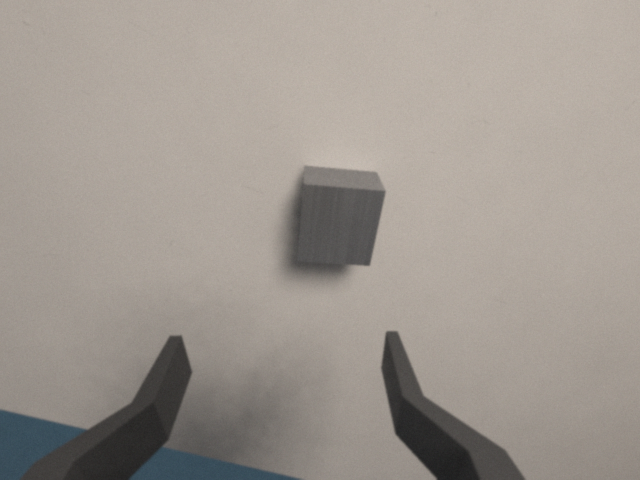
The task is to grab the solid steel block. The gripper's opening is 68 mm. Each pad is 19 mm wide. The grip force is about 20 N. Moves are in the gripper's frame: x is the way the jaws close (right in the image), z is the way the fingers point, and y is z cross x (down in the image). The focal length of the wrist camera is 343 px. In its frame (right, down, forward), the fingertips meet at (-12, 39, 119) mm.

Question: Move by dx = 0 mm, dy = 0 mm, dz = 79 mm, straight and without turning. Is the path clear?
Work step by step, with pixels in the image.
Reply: Path of the gripper's tip: (285, 352) to (294, 237)
Height above the table: 83 mm to 4 mm
After 58 mm, a finger hits the solid steel block at (371, 241).
Answer: No.

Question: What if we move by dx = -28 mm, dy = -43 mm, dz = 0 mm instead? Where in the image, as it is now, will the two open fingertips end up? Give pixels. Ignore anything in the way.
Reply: (54, 250) and (297, 247)

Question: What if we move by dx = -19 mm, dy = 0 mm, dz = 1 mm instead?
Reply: (132, 354) and (329, 350)

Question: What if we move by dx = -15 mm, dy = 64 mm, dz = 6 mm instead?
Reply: (185, 441) and (334, 438)
